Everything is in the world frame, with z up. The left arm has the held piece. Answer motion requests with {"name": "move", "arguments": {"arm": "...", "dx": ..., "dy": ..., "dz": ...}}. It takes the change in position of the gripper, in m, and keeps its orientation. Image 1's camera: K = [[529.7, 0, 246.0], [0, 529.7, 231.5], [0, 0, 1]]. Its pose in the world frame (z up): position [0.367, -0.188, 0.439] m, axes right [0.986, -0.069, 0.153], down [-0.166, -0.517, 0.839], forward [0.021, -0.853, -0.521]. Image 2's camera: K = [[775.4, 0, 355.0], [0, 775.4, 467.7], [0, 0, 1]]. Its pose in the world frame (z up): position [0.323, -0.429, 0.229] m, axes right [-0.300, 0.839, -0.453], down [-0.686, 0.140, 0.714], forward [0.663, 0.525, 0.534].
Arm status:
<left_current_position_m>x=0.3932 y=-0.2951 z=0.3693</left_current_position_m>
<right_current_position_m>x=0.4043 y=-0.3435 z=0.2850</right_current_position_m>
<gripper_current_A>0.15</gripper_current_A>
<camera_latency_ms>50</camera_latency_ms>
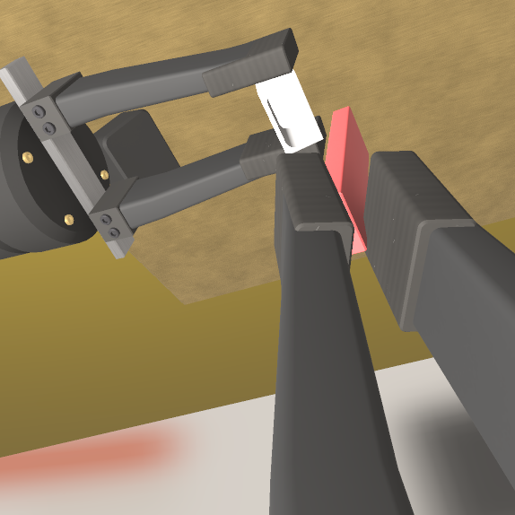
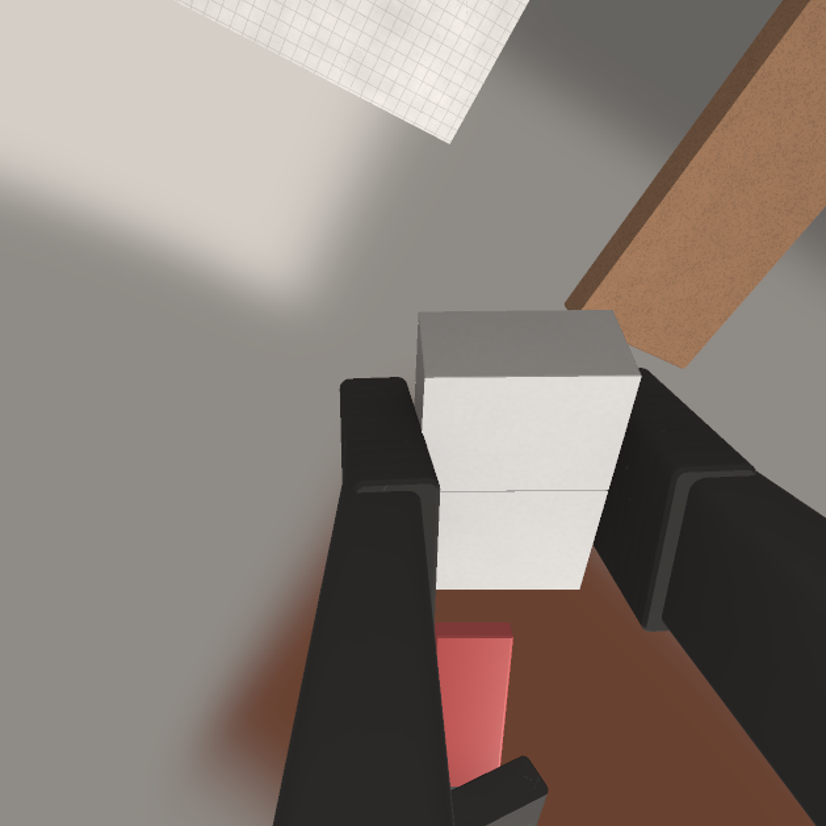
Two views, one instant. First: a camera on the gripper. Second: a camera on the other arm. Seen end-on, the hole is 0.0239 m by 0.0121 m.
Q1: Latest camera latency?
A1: 50 ms
